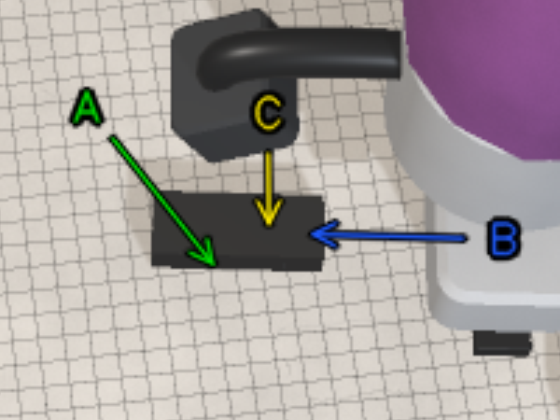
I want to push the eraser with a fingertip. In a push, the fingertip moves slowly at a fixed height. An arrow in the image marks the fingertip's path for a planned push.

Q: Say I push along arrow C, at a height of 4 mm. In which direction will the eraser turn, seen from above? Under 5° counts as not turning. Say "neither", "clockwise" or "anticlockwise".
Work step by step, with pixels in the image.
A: The push goes from (268, 153) to (268, 223).
In the image, it goes mostly down.
The center of mass is at (237, 231).
The push's line passes right of the center of mass.
Pushing down, right of the center of mass, turns it clockwise.
Answer: clockwise
